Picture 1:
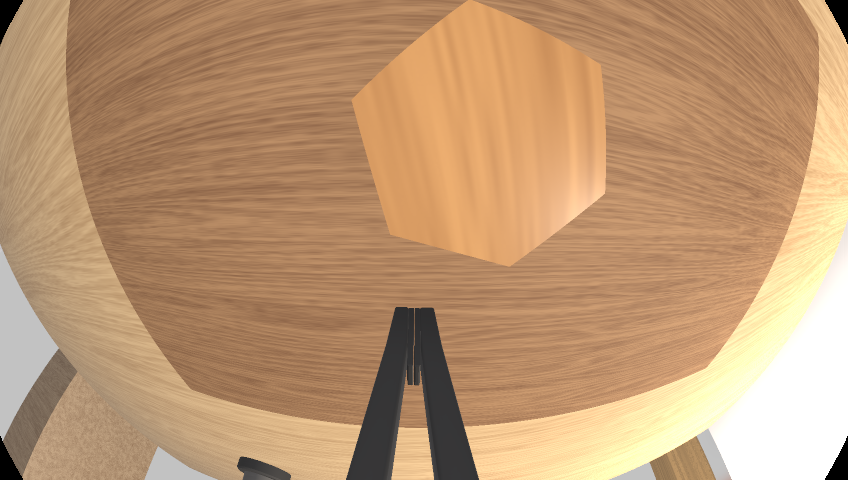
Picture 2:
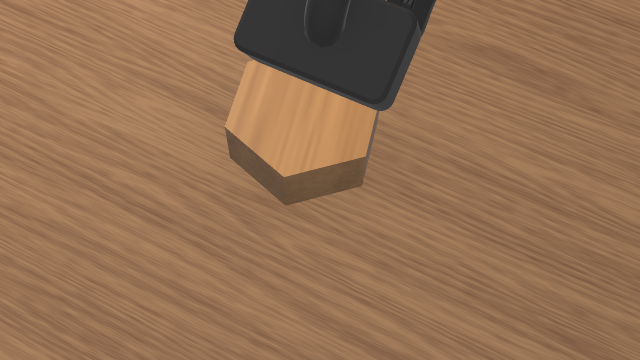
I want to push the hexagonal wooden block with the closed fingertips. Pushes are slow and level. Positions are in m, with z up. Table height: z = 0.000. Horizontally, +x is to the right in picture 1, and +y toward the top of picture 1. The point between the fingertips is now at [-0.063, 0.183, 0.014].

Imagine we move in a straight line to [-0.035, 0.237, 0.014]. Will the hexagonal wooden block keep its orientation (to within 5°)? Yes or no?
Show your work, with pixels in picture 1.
The push goes from [414, 318] to [498, 194].
In picture 1, it goes mostly up.
The center of mass is at [485, 136].
The push's line passes right of the center of mass.
Pushing up, right of the center of mass, turns it counterclockwise.
Answer: No

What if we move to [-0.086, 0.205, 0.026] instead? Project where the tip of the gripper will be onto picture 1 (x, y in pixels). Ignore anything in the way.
[346, 297]

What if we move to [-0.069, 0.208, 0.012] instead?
[396, 266]

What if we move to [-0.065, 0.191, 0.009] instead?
[409, 296]

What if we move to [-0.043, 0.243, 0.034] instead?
[489, 199]

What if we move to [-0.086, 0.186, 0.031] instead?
[350, 344]

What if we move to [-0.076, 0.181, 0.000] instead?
[386, 301]
